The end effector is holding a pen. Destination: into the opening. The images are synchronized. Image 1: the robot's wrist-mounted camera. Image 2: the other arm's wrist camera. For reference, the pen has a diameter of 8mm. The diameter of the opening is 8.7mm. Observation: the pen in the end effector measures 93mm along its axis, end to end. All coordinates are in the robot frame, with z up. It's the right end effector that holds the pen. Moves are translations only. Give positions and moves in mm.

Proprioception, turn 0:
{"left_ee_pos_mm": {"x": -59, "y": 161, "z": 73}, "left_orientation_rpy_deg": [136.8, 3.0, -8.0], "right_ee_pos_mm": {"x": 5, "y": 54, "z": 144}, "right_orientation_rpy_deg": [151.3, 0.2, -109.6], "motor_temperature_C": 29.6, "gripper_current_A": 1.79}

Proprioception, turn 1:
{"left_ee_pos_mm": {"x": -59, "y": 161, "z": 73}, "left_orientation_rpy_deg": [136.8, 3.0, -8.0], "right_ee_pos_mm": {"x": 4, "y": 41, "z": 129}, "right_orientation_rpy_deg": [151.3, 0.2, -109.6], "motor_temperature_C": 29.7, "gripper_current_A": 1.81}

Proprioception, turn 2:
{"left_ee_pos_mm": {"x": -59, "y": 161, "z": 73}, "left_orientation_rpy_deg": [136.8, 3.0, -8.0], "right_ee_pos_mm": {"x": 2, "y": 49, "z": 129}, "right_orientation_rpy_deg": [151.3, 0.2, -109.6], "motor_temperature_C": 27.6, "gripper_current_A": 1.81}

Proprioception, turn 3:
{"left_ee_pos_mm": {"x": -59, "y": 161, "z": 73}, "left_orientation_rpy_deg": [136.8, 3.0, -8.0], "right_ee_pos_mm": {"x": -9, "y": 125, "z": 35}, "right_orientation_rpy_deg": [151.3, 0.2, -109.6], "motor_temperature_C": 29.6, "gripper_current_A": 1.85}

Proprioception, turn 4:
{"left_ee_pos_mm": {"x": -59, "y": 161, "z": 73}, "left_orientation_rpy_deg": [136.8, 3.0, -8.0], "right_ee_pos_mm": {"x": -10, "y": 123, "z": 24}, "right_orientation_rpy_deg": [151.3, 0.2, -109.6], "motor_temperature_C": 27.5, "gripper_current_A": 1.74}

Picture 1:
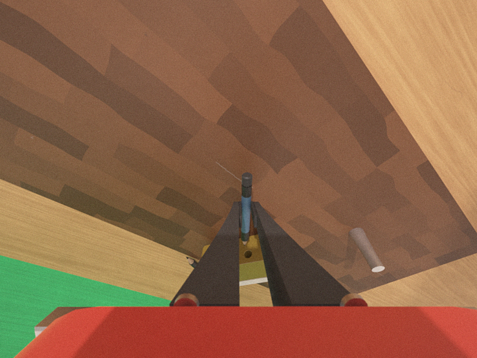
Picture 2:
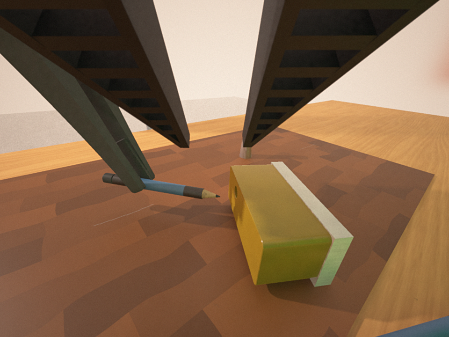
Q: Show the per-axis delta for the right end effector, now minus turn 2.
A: {"x": -12, "y": 74, "z": -105}
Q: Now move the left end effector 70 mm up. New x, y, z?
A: {"x": -59, "y": 161, "z": 143}
